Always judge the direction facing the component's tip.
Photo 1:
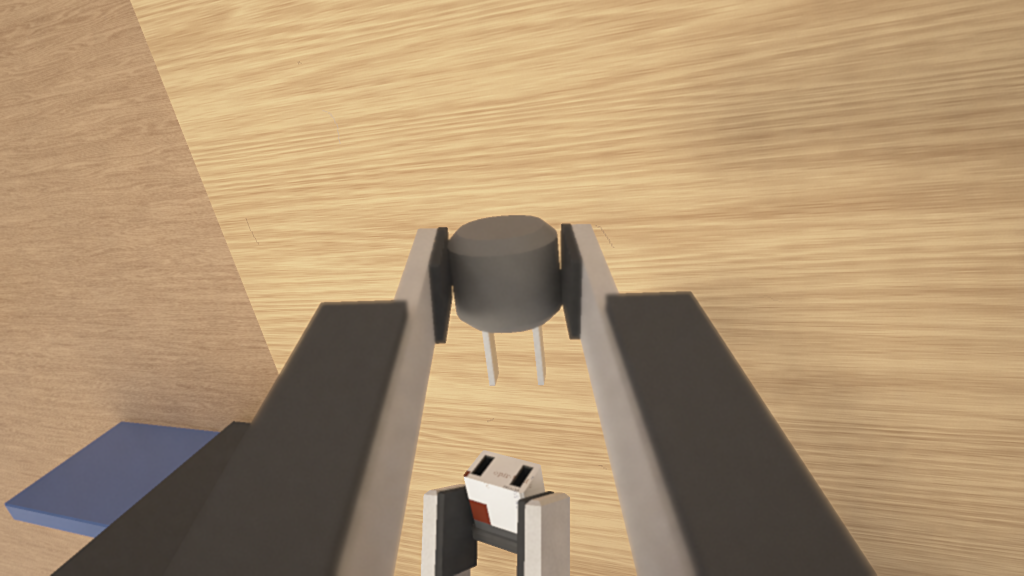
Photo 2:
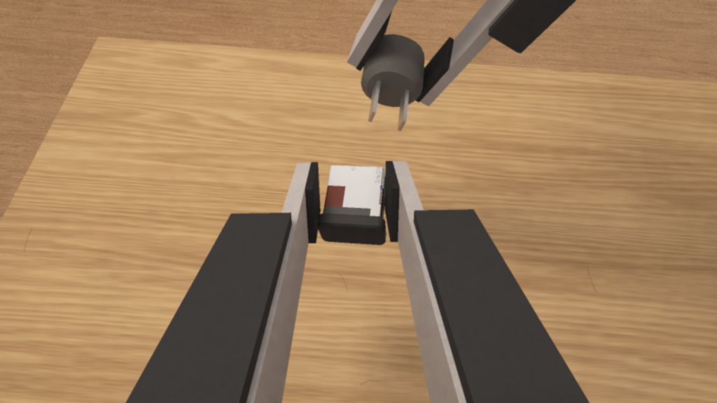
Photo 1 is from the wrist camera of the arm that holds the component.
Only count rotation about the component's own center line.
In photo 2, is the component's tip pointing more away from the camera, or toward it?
Toward
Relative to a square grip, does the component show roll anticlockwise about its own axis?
Yes
